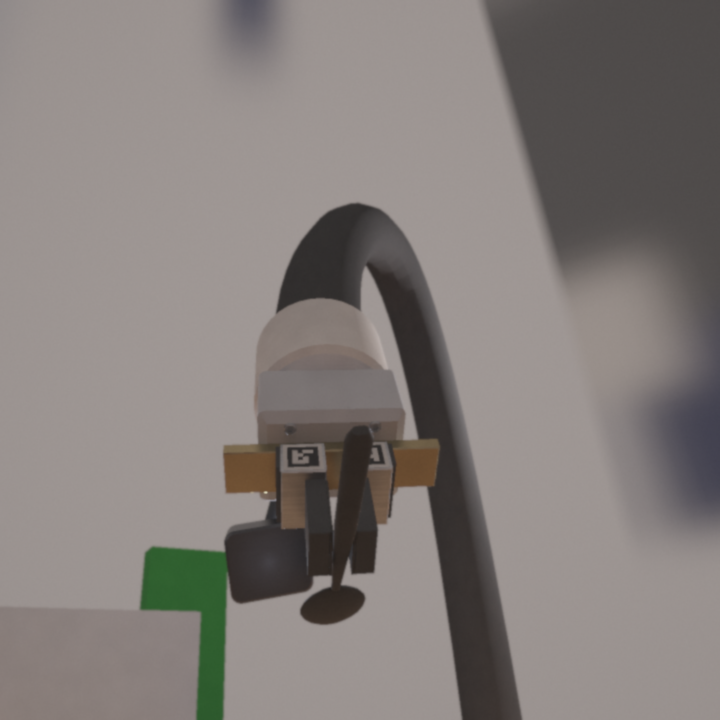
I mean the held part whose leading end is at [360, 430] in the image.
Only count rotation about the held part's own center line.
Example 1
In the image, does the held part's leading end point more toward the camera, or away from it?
toward

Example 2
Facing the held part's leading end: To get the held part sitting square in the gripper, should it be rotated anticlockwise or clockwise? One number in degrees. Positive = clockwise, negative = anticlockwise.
6
